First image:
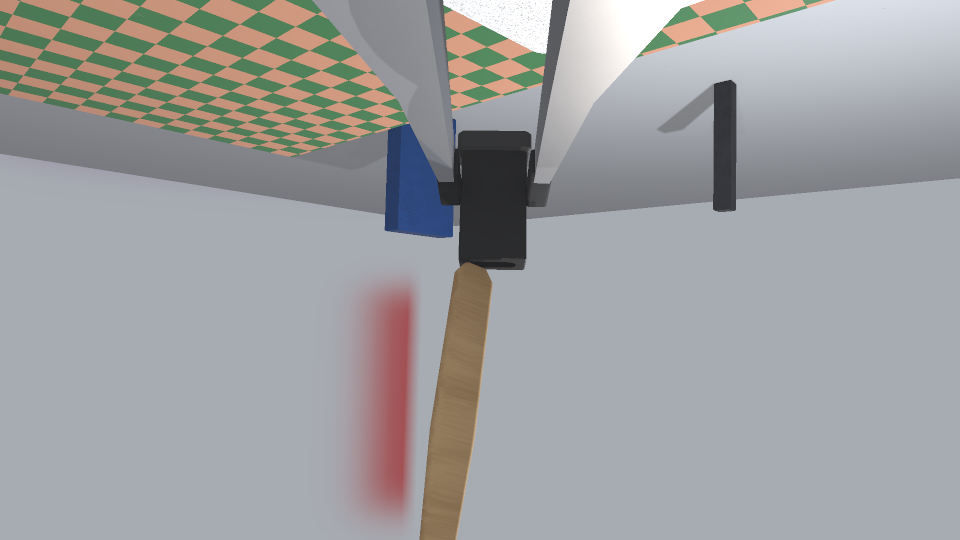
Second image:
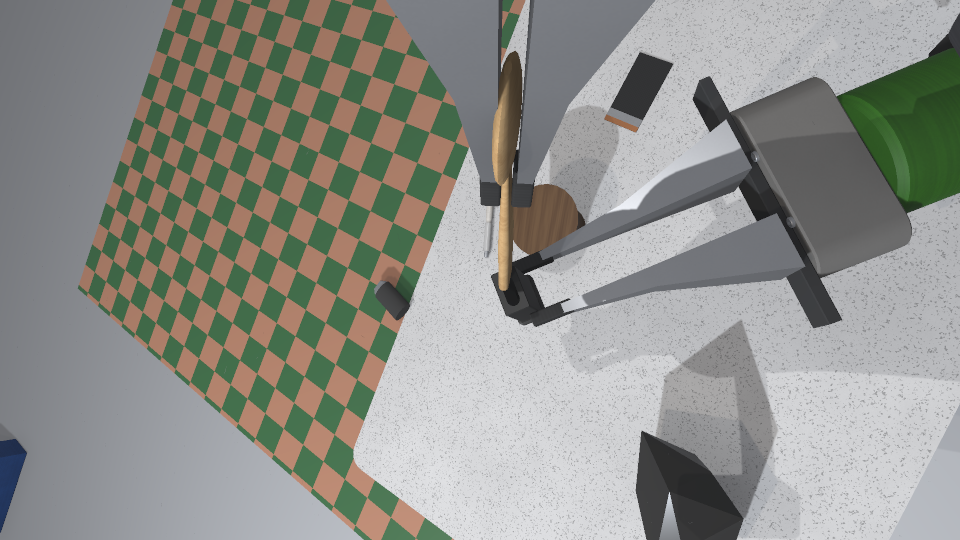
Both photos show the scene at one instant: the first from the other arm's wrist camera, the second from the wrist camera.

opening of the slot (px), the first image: (492, 264)
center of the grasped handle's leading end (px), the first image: (475, 267)
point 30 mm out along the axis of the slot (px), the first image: (490, 361)
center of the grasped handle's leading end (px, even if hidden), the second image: (505, 279)
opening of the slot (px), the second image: (509, 290)
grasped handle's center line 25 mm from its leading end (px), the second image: (505, 260)
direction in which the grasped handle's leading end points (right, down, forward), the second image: [0.05, 0.33, 0.94]
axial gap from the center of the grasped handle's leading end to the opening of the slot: 1.0 mm
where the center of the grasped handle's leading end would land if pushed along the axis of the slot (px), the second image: (505, 280)
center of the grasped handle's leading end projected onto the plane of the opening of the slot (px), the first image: (475, 264)
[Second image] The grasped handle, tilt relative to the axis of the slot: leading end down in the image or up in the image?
down
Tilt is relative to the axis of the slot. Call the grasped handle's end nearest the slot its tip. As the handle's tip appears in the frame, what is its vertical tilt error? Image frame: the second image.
Tip tilted down
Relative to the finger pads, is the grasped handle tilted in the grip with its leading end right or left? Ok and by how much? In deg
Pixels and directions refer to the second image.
1° right
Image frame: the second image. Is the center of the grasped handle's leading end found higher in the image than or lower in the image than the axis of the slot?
higher
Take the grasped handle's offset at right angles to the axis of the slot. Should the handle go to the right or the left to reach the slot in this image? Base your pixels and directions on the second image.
The right
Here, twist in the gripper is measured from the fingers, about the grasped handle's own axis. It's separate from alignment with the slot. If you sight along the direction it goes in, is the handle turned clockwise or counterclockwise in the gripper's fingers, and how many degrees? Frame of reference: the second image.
Clockwise, 8 degrees
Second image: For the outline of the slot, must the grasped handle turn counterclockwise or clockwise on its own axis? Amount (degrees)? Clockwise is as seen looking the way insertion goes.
31° counterclockwise
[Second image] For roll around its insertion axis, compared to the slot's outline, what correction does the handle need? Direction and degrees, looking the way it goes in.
Counterclockwise 31°
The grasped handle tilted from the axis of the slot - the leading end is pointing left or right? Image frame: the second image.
left
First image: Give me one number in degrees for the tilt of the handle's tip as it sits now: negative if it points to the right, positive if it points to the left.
-5°
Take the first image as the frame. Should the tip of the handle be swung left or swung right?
It should be swung left.
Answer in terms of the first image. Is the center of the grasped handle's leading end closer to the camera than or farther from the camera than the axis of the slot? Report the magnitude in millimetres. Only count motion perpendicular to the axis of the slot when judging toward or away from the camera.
0.1 mm farther
